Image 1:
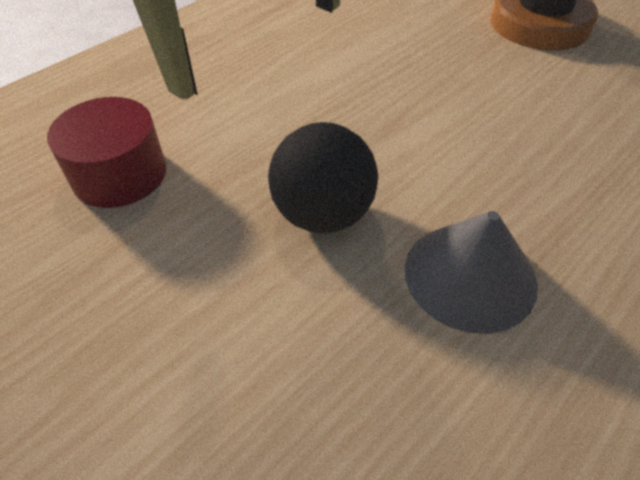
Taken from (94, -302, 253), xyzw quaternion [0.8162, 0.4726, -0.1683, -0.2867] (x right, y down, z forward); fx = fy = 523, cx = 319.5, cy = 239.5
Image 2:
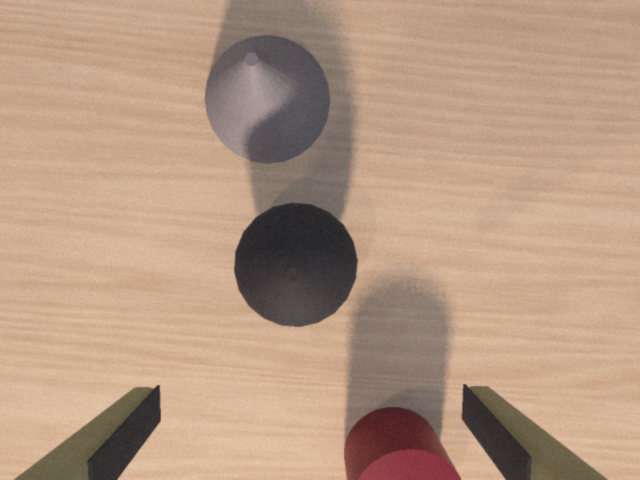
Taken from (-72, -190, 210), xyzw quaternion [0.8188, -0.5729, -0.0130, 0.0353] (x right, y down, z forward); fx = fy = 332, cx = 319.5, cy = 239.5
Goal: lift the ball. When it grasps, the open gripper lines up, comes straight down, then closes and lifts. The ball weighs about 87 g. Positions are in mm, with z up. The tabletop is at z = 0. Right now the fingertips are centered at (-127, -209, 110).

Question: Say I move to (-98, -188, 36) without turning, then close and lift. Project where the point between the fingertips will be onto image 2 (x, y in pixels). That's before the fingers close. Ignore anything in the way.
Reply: (293, 260)

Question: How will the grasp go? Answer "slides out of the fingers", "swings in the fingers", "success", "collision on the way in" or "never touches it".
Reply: success

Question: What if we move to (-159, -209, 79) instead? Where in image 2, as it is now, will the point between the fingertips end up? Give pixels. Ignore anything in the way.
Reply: (286, 430)

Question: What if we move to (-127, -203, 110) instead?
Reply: (294, 395)
